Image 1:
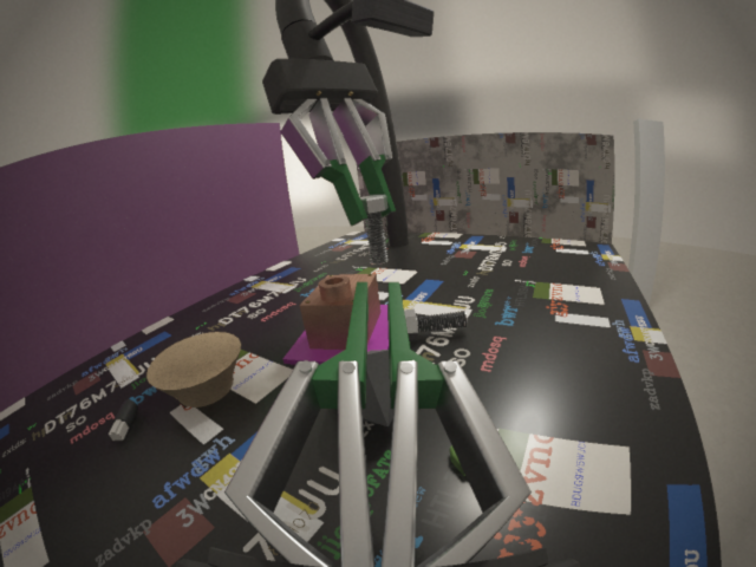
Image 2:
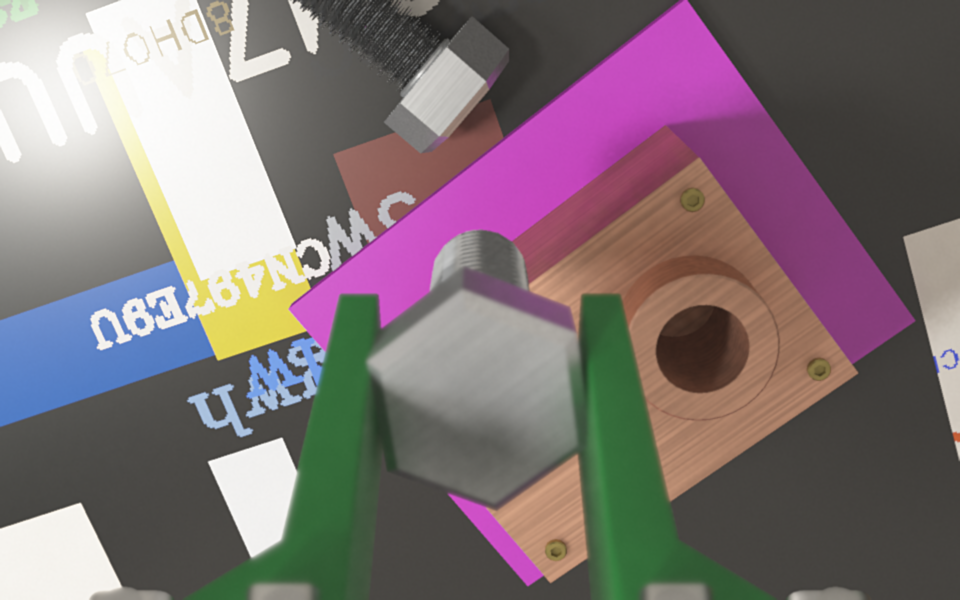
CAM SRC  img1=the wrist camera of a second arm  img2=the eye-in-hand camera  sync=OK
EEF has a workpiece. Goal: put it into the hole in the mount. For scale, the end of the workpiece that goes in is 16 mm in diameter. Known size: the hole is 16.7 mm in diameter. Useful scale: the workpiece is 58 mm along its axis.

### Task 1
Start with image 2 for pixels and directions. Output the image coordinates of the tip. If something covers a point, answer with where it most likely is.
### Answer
(480, 273)
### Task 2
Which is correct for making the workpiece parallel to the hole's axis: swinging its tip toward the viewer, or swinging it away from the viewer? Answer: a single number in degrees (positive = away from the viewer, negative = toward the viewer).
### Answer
1
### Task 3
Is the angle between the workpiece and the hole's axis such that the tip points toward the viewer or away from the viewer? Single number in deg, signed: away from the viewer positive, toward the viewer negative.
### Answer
-1
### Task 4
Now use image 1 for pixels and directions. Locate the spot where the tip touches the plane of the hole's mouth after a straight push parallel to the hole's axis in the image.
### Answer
(380, 271)
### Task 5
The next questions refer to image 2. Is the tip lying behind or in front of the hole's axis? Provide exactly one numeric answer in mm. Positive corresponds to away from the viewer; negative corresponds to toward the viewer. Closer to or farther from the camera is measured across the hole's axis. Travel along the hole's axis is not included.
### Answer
-26.5
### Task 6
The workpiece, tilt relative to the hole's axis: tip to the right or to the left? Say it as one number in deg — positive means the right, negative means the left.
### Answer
-1
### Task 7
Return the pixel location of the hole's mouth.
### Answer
(702, 349)
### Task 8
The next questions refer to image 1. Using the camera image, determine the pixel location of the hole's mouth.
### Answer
(333, 281)
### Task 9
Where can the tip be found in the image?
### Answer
(379, 262)
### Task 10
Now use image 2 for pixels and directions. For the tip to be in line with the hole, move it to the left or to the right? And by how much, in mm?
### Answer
Right, 33.2 mm
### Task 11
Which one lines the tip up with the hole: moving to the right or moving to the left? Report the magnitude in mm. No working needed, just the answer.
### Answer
Right, 33.2 mm
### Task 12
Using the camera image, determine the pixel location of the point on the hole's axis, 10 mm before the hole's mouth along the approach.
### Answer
(712, 368)
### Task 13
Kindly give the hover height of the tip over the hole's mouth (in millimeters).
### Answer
8.4 mm
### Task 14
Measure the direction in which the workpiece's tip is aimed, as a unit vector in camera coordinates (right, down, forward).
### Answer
[0.00, -0.30, 0.96]
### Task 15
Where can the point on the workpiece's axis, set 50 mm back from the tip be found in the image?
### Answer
(480, 383)
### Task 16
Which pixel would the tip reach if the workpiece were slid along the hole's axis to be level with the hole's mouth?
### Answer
(480, 261)
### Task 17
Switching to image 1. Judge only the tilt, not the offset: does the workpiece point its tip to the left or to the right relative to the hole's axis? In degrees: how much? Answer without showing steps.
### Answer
Right, 1°
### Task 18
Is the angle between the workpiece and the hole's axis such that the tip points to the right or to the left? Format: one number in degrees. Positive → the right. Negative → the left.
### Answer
1
